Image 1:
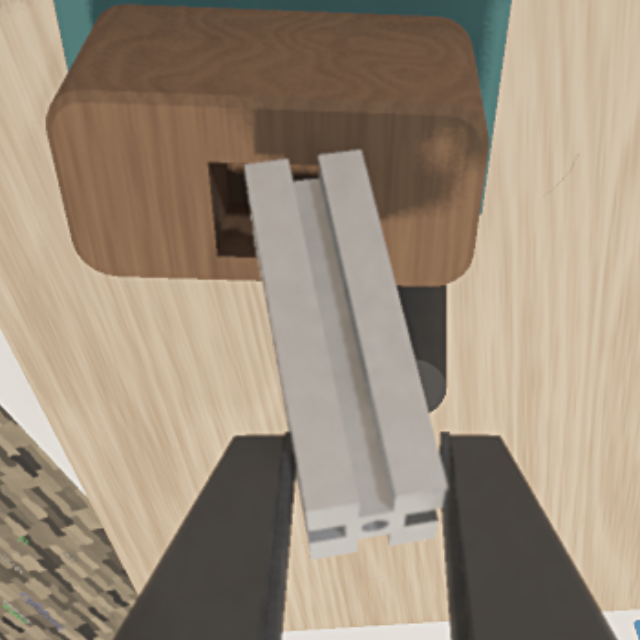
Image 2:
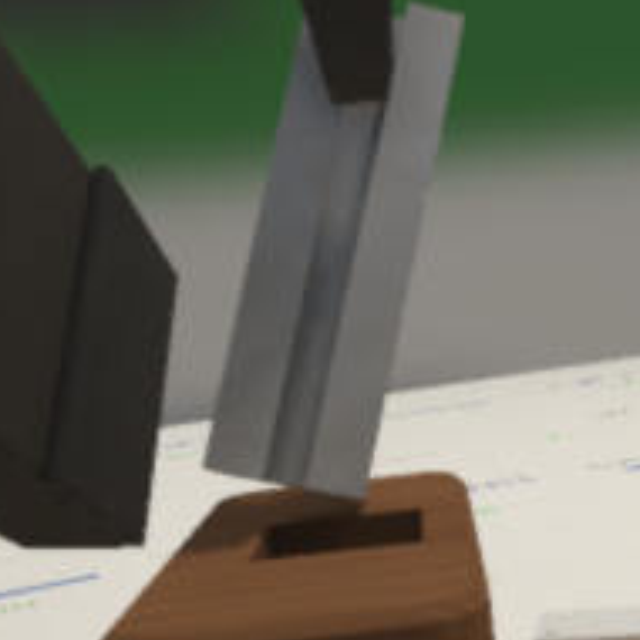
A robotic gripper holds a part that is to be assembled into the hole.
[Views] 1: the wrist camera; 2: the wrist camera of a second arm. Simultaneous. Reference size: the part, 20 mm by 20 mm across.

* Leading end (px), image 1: (305, 197)
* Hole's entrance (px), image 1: (266, 213)
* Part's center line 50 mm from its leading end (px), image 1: (357, 443)
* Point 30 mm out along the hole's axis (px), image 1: (251, 311)
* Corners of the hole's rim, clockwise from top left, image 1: (207, 161), (320, 165), (320, 260), (217, 256)
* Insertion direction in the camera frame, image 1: [0.00, -0.71, 0.70]
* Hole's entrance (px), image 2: (341, 533)
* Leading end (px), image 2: (288, 486)
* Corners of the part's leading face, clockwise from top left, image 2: (201, 468), (364, 499), (364, 501), (220, 474)
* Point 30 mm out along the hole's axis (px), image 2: (314, 293)
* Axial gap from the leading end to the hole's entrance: 5 mm
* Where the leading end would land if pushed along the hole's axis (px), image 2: (293, 526)
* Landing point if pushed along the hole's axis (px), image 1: (306, 182)
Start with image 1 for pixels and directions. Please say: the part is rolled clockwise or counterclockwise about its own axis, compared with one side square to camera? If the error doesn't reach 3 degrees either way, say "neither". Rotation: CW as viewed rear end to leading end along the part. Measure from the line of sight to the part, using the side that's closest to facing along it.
Clockwise
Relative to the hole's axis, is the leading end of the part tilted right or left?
Left
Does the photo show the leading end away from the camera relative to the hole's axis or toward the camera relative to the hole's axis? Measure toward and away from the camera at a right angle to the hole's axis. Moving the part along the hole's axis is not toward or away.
Toward
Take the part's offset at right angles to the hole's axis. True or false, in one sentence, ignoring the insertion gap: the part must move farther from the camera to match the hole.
True, it must move farther from the camera.
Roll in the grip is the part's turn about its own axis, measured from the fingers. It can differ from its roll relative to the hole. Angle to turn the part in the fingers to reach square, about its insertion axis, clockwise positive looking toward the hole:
-2°
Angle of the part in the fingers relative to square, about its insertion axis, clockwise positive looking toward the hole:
+2°
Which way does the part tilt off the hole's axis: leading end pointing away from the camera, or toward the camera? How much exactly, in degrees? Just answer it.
Toward, 16 degrees
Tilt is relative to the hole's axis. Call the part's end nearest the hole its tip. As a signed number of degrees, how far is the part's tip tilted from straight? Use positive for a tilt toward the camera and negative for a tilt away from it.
+16°
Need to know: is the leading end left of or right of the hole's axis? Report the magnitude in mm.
Right, 7 mm
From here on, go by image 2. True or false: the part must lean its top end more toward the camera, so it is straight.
True
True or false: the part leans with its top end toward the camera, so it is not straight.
False
